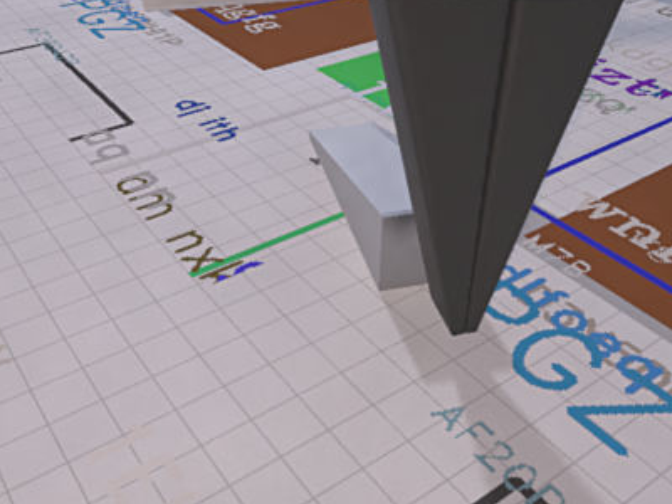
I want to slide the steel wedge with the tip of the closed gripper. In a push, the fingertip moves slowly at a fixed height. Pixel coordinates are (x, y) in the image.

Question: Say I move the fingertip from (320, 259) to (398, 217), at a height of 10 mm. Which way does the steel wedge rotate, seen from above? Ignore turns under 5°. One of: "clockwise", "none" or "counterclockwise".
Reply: counterclockwise
